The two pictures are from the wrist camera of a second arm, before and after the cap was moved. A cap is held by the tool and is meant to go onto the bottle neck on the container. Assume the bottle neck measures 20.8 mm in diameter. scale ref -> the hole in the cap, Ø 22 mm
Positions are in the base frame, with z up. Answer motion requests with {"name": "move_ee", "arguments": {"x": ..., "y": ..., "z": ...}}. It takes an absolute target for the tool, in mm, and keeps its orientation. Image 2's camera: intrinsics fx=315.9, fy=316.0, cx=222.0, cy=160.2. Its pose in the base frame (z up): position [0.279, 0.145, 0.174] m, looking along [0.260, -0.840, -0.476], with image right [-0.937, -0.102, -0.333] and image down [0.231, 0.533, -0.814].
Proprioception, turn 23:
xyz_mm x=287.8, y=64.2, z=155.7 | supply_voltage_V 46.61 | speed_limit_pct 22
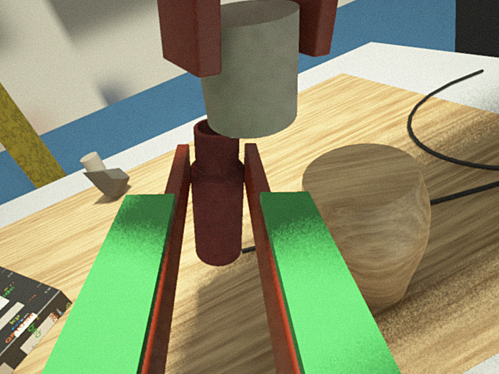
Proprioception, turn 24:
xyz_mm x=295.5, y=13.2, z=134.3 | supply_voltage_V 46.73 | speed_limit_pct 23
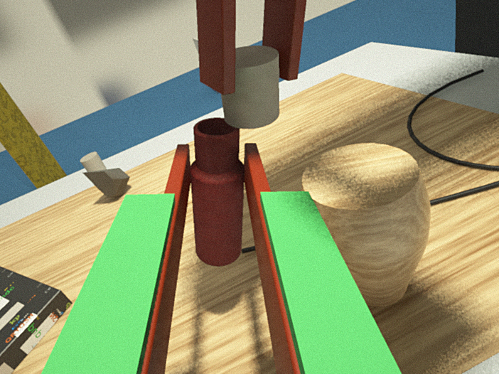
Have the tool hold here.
{"name": "move_ee", "arguments": {"x": 295.5, "y": 13.2, "z": 134.3}}
